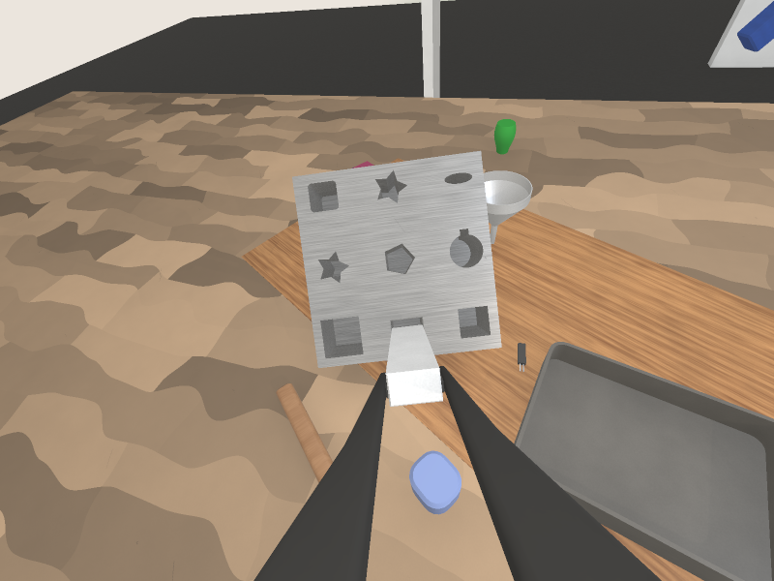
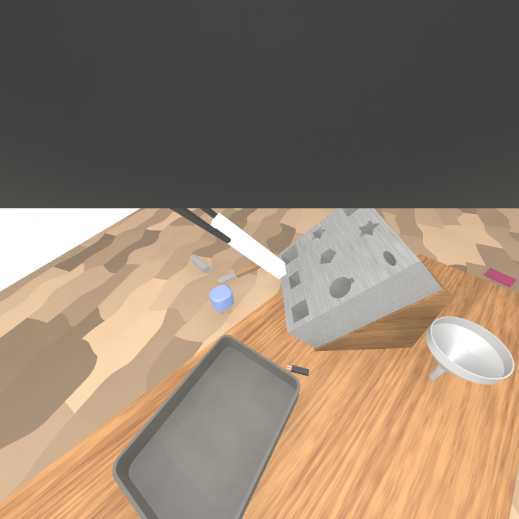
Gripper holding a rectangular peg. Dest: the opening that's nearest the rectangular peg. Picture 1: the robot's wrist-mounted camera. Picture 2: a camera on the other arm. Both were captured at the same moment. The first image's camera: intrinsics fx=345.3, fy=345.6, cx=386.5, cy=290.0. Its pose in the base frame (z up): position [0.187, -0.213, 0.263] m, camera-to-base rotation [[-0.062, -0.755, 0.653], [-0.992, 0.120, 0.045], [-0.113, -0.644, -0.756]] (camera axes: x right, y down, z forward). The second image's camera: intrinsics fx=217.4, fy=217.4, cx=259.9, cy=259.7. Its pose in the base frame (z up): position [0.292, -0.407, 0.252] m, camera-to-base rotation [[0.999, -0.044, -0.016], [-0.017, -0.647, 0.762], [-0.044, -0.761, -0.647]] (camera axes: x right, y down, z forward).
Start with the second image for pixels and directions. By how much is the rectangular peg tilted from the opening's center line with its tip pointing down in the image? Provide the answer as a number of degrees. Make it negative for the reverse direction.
0
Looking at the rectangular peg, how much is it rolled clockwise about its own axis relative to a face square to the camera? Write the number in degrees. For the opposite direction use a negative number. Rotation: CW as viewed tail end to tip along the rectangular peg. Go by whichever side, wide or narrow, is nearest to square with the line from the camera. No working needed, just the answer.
+30
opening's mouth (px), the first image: (407, 329)
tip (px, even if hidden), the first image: (408, 335)
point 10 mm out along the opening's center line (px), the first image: (407, 332)
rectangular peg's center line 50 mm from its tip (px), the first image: (410, 354)
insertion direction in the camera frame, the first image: [0.04, -0.06, 1.00]
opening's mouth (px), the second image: (293, 279)
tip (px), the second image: (282, 270)
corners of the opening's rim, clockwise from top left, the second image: (288, 276), (297, 270), (300, 282), (290, 289)
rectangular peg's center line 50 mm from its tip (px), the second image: (251, 248)
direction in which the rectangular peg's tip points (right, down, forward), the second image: [0.73, 0.52, 0.45]
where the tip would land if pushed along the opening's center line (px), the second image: (293, 279)
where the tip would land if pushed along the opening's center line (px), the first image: (407, 329)
